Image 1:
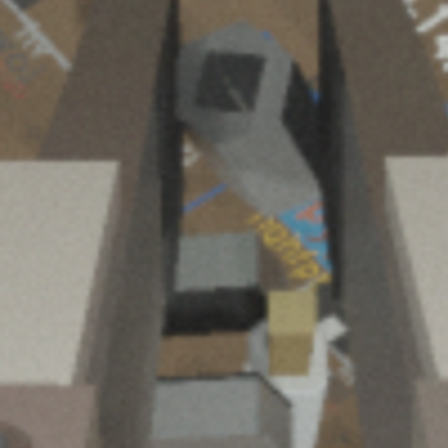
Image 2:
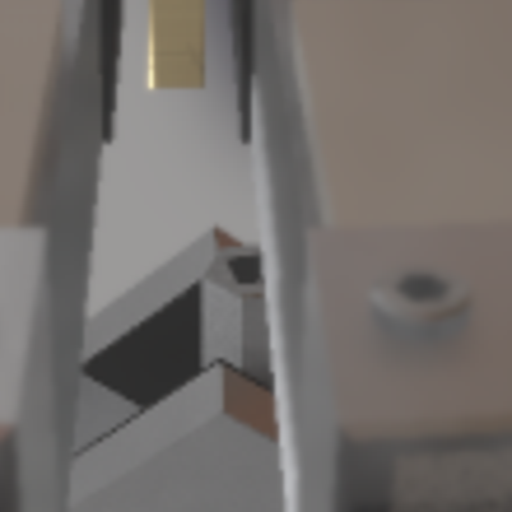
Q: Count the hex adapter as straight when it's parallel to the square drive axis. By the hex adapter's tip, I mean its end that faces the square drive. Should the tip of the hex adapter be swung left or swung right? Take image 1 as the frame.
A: It should be swung left.
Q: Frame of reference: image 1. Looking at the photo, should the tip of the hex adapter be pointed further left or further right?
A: It should be pointed further left.
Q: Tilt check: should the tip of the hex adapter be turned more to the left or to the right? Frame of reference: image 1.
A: left
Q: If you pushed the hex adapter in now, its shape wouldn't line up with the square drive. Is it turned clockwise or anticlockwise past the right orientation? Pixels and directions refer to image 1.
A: It's turned clockwise past it.
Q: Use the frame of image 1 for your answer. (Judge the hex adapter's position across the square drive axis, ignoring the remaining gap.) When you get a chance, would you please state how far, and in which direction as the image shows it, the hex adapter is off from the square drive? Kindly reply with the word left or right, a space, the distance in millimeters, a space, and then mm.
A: left 2.4 mm
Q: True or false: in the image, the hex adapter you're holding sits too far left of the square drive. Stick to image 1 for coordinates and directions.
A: True
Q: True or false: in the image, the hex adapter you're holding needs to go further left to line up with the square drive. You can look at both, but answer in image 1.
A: False
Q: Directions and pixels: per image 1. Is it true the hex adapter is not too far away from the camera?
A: No
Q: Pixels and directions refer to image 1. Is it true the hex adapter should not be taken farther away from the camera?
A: Yes
